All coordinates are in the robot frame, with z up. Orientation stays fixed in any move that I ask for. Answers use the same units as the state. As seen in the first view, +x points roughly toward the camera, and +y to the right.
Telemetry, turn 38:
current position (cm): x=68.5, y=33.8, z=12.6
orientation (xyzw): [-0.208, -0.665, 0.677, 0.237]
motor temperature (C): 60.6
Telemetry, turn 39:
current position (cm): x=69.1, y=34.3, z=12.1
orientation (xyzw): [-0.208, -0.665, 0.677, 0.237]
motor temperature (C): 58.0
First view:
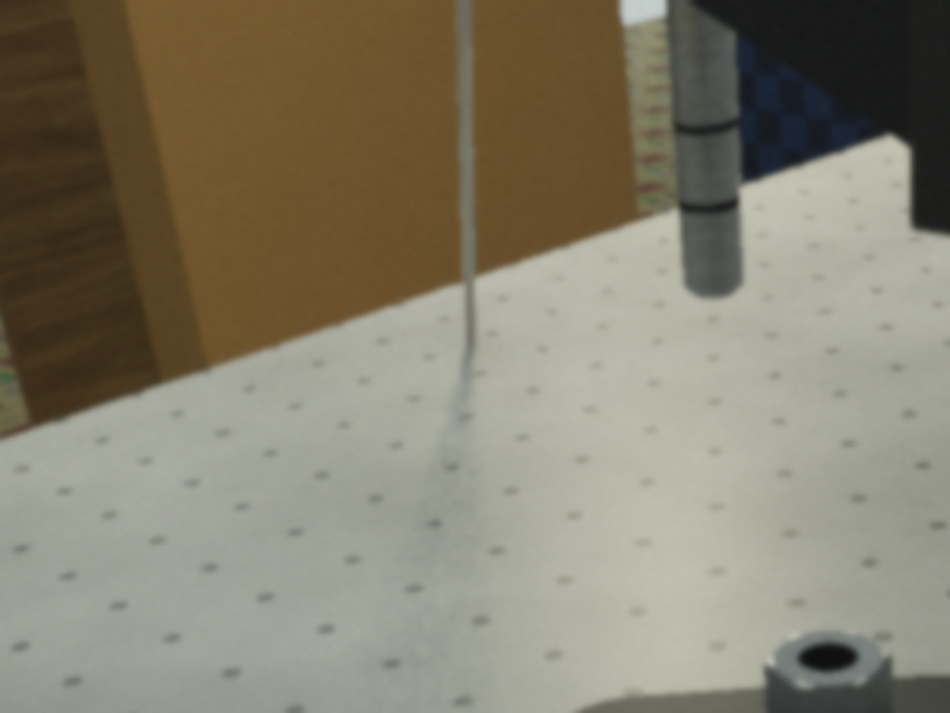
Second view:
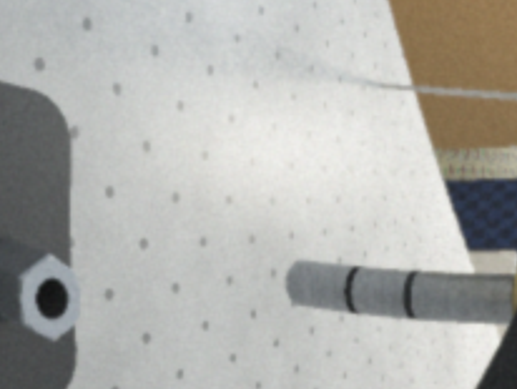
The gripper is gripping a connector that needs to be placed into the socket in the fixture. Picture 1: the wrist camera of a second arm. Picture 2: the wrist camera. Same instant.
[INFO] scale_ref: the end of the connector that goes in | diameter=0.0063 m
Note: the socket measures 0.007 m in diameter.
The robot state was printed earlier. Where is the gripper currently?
x=69.1, y=34.3, z=12.1
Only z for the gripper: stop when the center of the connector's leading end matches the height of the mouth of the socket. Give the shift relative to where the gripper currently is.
x=0.0, y=0.0, z=-4.0
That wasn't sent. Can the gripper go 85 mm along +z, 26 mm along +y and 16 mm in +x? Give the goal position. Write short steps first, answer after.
Now at x=69.1, y=34.3, z=12.1
Move by x=1.6, y=2.6, z=8.5
x: 69.1 + 1.6 = 70.7
y: 34.3 + 2.6 = 36.9
z: 12.1 + 8.5 = 20.6
Answer: x=70.7, y=36.9, z=20.6
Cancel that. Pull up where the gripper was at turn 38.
x=68.5, y=33.8, z=12.6
